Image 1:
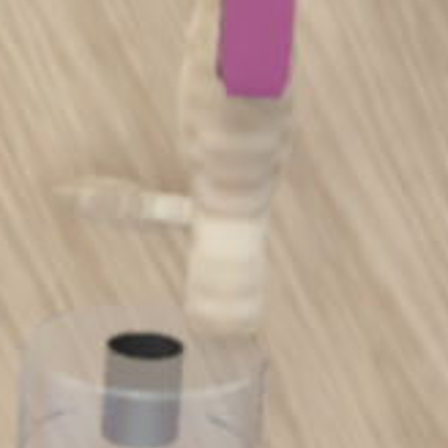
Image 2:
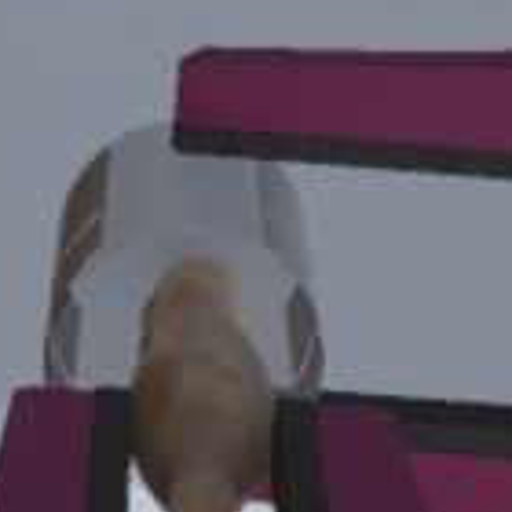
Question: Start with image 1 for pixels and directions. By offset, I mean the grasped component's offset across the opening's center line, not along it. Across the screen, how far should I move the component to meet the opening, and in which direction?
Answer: 5.8 mm to the left
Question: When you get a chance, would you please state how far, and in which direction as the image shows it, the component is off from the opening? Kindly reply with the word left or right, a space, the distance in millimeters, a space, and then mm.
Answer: right 5.8 mm
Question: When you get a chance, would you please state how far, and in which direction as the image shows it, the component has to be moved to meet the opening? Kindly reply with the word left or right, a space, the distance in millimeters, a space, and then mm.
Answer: left 5.8 mm
